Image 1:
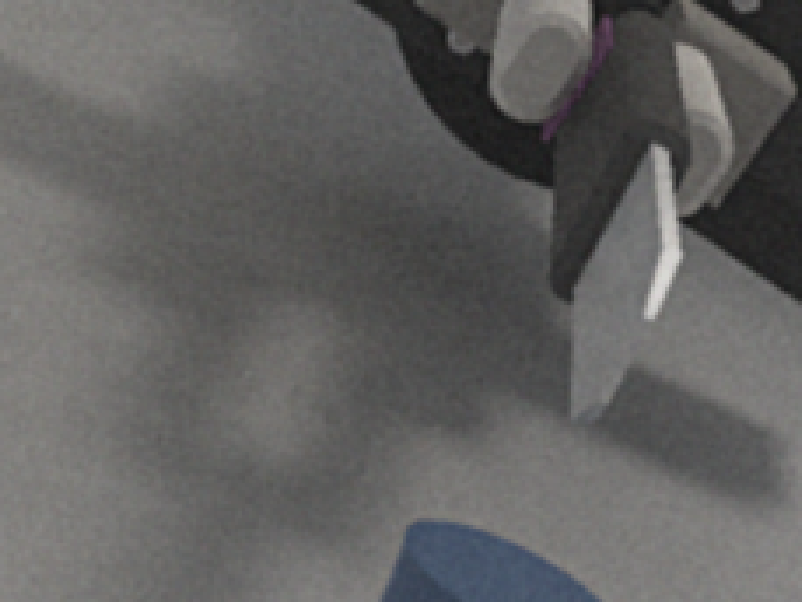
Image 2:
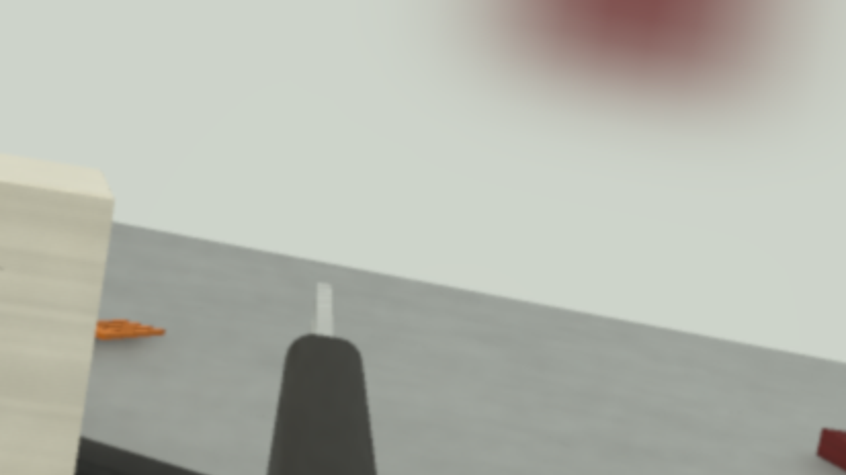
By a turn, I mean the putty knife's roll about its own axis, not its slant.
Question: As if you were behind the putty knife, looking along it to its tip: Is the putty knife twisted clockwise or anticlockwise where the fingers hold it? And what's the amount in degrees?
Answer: 7° clockwise

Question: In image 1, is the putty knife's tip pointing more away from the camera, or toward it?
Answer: toward

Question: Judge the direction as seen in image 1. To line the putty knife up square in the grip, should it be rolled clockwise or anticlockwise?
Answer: clockwise
